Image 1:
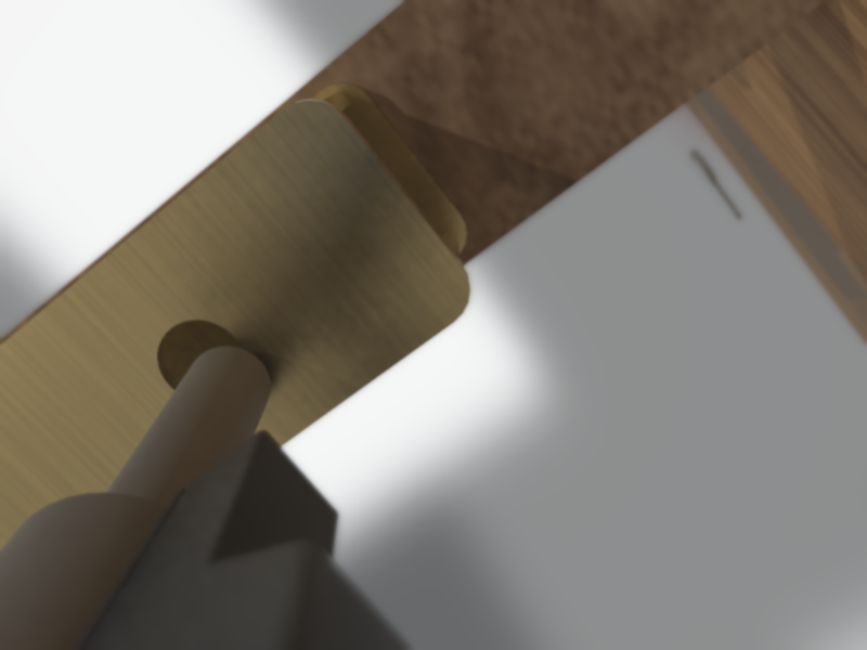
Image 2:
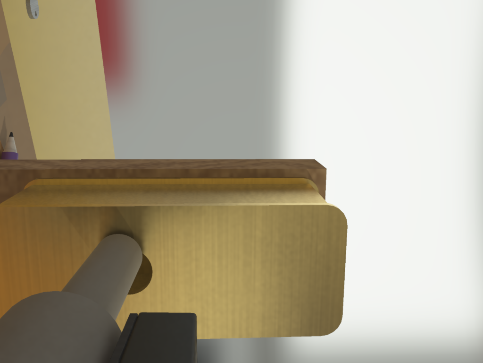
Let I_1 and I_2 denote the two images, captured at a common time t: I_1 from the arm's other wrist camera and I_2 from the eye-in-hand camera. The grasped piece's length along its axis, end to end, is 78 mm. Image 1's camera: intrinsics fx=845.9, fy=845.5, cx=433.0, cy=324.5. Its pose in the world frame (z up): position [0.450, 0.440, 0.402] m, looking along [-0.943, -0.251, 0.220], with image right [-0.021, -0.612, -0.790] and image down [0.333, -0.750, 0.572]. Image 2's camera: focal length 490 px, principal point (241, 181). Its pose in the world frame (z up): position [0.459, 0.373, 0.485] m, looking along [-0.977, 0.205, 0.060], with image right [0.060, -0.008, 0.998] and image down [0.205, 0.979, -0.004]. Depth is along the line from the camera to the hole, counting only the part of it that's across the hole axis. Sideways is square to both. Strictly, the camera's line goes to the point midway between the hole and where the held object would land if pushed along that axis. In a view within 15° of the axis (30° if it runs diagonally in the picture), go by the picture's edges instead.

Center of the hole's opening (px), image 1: (201, 361)
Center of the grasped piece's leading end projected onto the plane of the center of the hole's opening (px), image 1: (232, 379)
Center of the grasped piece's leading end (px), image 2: (118, 256)
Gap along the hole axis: 2.0 mm
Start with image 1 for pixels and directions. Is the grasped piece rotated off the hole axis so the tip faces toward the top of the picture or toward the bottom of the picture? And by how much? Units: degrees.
Up, 1°
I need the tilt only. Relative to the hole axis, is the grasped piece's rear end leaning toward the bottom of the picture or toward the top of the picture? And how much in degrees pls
Down, 1°
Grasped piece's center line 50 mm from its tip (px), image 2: (58, 354)
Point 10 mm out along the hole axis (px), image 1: (181, 387)
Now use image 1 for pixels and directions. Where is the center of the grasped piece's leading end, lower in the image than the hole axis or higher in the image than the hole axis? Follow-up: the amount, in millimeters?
Lower, 3.0 mm
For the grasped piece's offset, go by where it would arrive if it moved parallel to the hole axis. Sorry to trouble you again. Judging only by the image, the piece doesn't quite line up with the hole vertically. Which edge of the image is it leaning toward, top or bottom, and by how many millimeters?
Bottom, 3.0 mm
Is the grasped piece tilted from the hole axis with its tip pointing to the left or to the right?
Left
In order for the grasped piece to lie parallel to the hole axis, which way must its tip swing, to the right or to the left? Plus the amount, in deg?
Right, 2°
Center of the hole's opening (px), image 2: (127, 271)
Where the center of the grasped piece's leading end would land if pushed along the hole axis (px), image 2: (120, 253)
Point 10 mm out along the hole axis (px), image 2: (121, 286)
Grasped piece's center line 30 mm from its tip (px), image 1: (174, 487)
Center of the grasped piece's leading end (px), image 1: (229, 384)
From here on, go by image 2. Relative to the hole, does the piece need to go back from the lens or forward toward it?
Back from the lens, 3.9 mm.
